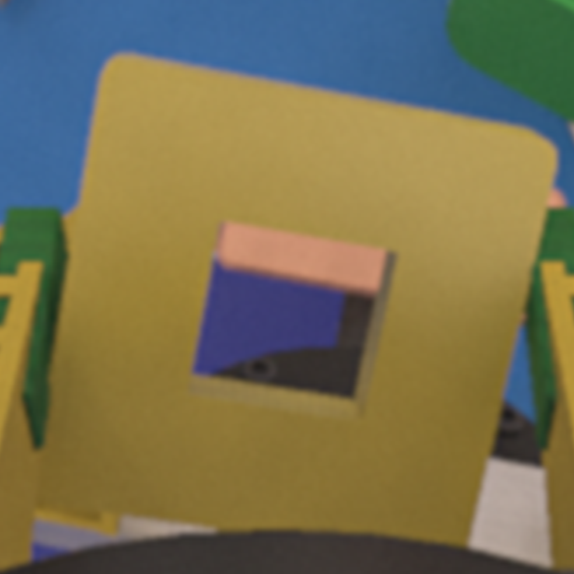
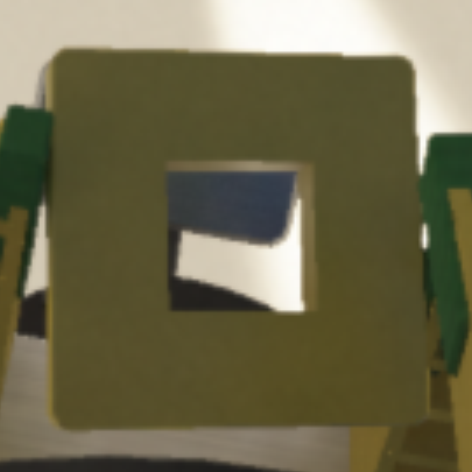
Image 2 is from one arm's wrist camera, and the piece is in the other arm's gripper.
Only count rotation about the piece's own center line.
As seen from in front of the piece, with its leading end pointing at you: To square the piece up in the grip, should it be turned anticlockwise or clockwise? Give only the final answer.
Clockwise

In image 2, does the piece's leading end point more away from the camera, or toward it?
Toward

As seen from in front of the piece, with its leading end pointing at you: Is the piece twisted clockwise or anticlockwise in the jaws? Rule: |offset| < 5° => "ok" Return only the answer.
Anticlockwise

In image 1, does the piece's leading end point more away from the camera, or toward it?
Away
